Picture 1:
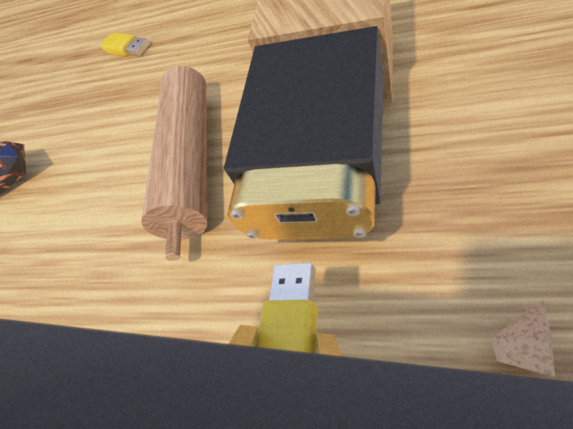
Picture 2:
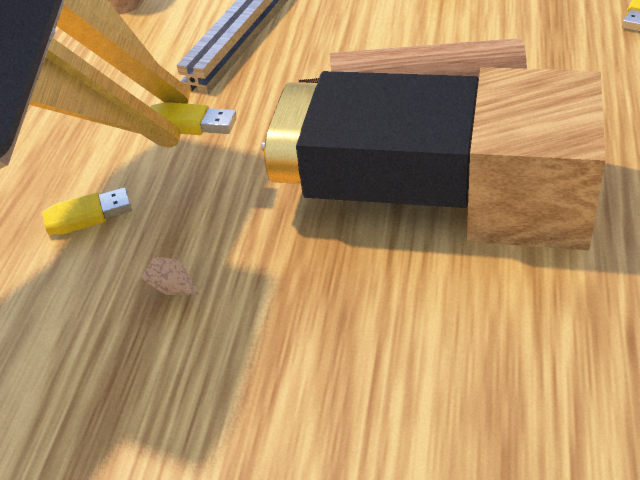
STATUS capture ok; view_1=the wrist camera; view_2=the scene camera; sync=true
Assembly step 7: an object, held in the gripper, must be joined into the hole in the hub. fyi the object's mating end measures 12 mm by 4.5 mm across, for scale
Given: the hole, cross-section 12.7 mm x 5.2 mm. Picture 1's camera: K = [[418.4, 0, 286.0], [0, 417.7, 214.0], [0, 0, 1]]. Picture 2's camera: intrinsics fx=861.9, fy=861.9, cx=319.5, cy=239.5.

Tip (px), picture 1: (295, 266)
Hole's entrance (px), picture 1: (295, 217)
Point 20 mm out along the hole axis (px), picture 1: (288, 274)
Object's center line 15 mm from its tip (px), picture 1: (289, 314)
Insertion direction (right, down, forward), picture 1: [0.13, -0.86, 0.49]
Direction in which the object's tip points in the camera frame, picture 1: [0.12, -0.84, 0.54]
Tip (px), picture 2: (232, 122)
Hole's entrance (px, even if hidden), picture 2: (278, 124)
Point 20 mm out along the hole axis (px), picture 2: (232, 122)
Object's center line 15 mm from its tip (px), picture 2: (197, 119)
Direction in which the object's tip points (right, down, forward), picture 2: [0.98, 0.09, -0.15]
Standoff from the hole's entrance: 18.6 mm
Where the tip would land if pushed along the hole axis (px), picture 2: (276, 124)
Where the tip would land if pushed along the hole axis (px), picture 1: (302, 213)
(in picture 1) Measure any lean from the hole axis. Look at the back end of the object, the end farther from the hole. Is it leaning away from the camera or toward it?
Toward it
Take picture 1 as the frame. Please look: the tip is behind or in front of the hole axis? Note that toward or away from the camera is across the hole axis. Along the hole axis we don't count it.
In front
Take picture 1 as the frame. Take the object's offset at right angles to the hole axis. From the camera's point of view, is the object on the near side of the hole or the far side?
The near side.
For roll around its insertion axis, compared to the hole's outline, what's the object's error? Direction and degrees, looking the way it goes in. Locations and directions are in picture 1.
Counterclockwise 5°
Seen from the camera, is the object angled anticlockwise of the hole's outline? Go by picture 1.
Yes
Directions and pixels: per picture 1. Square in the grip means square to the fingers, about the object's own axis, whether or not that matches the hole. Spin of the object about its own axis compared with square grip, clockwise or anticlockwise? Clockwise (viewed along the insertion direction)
Anticlockwise
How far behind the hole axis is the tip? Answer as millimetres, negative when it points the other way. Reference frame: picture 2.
-3.6
